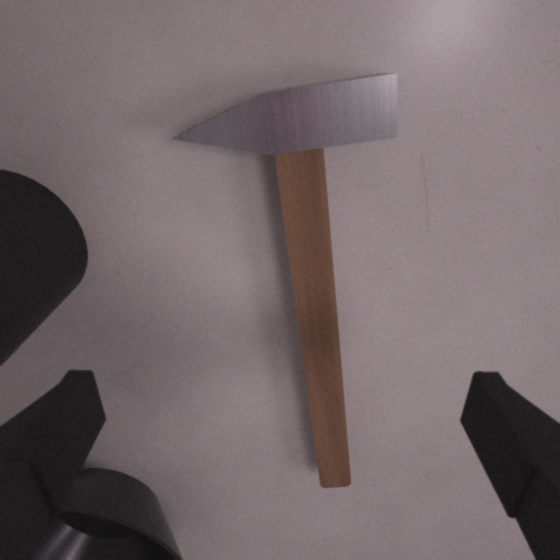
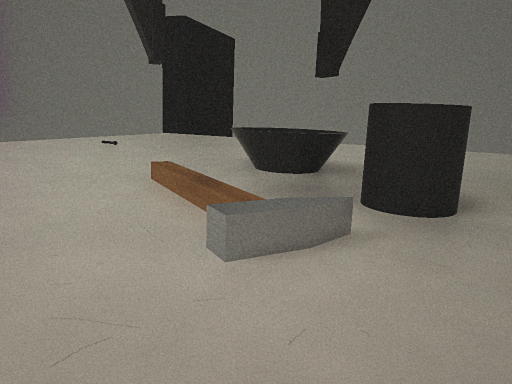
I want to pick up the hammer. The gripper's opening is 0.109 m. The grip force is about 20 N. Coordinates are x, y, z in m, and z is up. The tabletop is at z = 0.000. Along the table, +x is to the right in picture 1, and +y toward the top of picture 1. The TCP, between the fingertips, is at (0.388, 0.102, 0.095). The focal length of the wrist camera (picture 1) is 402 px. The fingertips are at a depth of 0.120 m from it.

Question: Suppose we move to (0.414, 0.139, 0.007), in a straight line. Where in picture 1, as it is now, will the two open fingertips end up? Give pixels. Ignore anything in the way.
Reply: (218, 193) and (460, 193)

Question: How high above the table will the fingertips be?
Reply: 0.007 m

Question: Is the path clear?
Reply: Yes.

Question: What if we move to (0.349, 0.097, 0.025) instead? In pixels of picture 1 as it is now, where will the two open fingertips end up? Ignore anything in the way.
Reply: (78, 294) and (315, 295)

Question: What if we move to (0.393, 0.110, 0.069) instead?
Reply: (140, 325) and (454, 326)

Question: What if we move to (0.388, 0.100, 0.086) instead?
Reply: (113, 380) and (453, 381)
